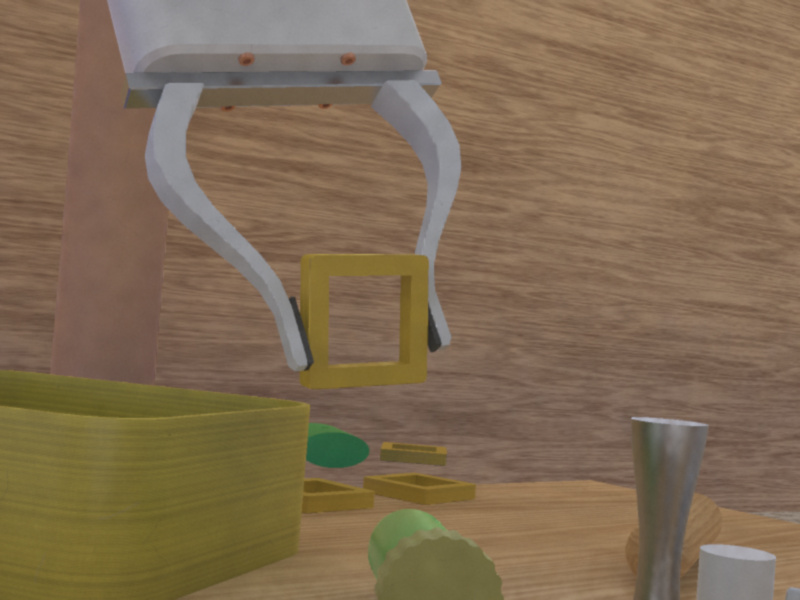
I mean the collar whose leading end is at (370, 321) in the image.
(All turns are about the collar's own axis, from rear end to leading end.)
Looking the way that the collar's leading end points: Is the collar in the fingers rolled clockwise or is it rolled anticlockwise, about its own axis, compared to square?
Anticlockwise
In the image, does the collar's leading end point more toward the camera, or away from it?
Toward
